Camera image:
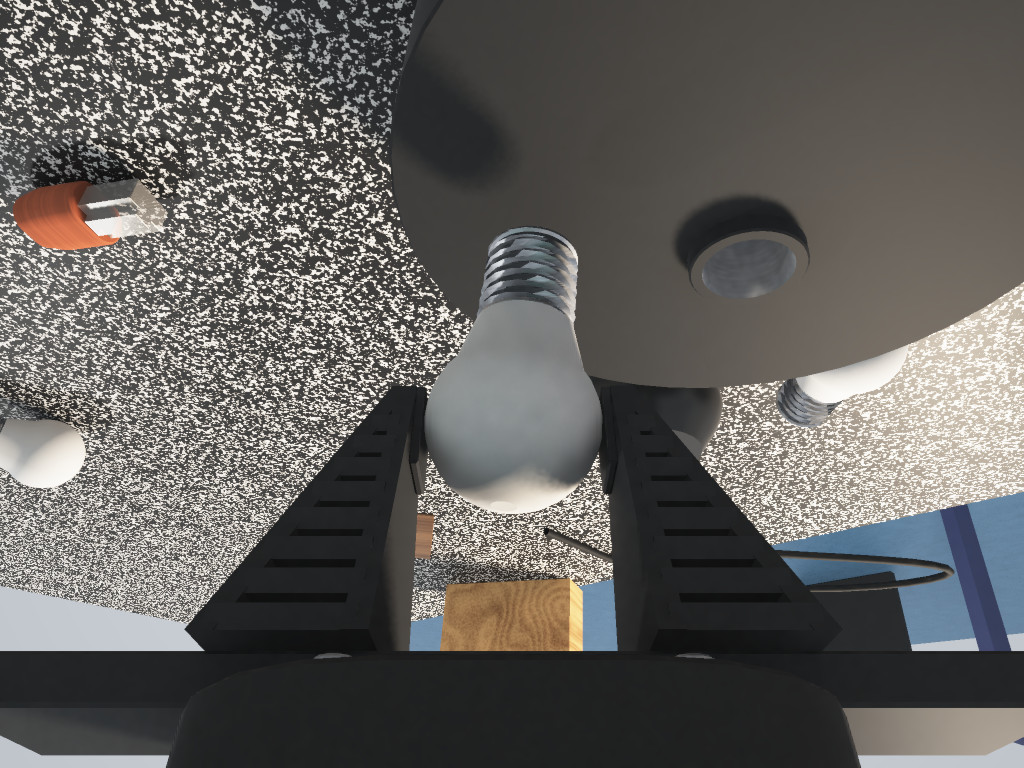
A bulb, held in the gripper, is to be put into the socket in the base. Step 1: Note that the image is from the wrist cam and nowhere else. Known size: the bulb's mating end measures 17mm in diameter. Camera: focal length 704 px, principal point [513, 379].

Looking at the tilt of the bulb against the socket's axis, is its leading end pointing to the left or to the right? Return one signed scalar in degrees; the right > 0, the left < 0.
3

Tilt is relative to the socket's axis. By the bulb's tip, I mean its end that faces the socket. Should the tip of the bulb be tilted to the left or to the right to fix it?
The tip should be tilted to the left.

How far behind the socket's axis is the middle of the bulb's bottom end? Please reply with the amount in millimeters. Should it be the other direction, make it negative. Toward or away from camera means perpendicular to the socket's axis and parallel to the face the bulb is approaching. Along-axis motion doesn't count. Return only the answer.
-17.6

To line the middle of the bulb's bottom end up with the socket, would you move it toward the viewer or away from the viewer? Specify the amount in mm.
away, 17.6 mm
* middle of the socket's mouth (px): [748, 270]
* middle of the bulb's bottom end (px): [533, 255]
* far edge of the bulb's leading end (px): [540, 282]
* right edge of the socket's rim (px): [795, 266]
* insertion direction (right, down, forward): [0.05, -0.85, 0.52]
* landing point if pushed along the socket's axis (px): [534, 228]
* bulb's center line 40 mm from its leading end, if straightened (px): [523, 453]
